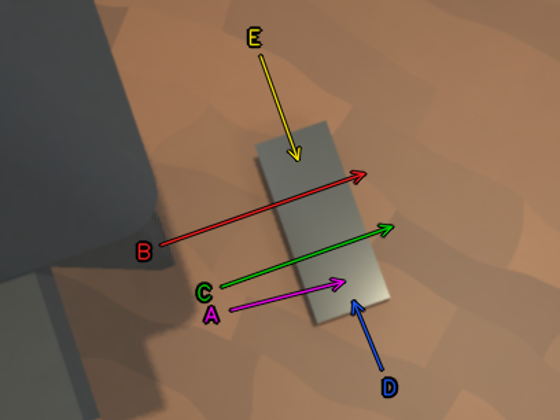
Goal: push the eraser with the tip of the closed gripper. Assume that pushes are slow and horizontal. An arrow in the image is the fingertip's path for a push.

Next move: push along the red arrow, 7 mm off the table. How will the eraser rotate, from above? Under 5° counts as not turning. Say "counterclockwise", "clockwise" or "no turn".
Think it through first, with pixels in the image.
The push goes from [160, 245] to [364, 173].
In the image, it goes mostly right.
The center of mass is at [323, 225].
The push's line passes above the center of mass.
Pushing right, above the center of mass, turns it clockwise.
Answer: clockwise
